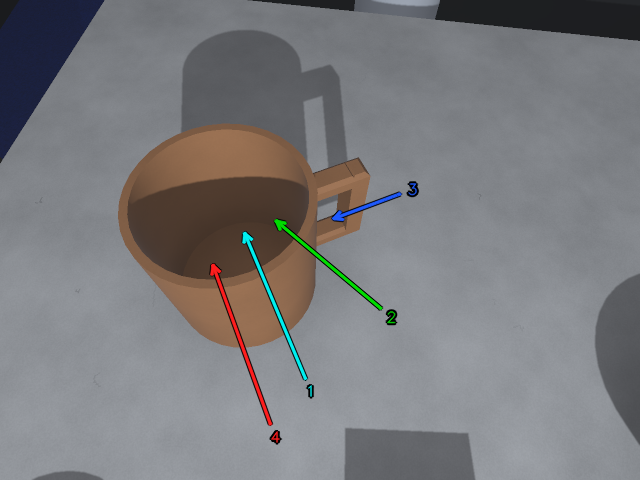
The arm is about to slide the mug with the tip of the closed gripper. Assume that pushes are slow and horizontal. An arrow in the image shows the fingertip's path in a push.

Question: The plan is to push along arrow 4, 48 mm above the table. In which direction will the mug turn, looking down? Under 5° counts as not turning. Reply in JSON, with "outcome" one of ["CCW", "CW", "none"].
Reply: {"outcome": "CW"}
